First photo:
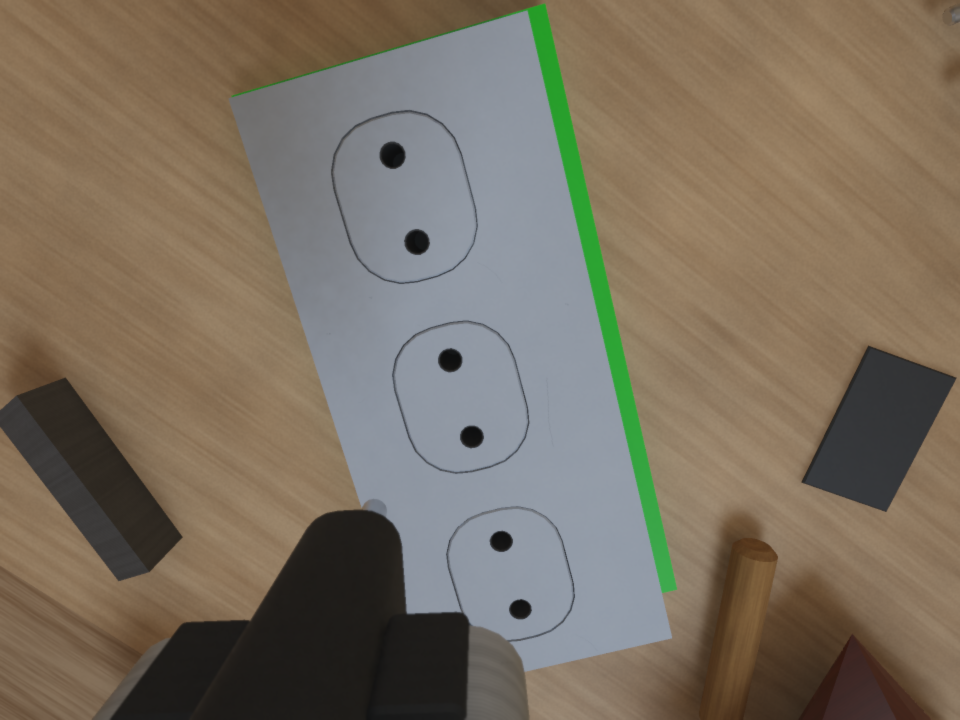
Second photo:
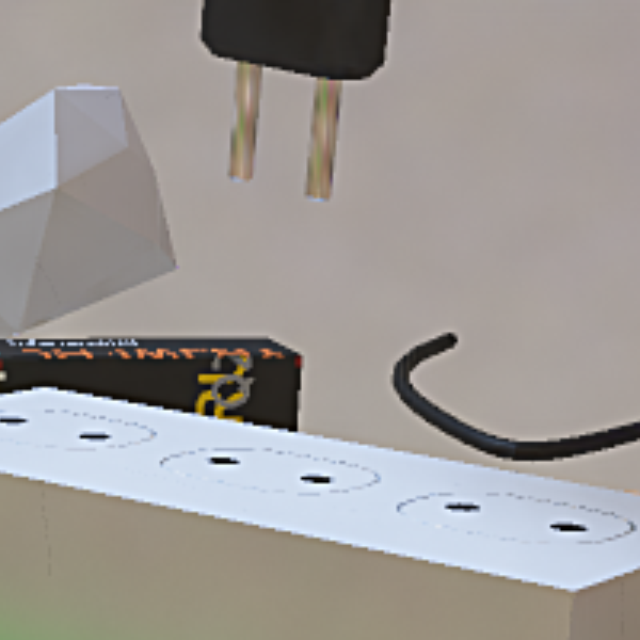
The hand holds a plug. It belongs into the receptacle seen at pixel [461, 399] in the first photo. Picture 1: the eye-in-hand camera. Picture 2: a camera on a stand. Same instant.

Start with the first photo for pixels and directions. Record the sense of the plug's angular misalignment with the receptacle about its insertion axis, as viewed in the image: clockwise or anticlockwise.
clockwise
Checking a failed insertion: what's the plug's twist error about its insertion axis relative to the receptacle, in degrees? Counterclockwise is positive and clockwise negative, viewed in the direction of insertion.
-12.2°
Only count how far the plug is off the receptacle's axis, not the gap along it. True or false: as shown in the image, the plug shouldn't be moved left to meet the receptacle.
True
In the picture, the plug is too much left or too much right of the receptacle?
Too much left
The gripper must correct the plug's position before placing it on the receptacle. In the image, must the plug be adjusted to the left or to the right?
To the right
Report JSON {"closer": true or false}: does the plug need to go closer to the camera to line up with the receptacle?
{"closer": true}
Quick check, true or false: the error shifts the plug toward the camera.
False
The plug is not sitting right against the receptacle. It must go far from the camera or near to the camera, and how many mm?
Near to the camera, by 20.7 mm.
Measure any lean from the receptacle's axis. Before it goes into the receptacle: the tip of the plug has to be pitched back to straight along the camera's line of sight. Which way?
Toward the lens
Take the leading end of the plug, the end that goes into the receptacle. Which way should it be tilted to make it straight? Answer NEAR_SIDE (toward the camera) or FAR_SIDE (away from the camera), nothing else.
NEAR_SIDE
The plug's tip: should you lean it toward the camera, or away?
toward
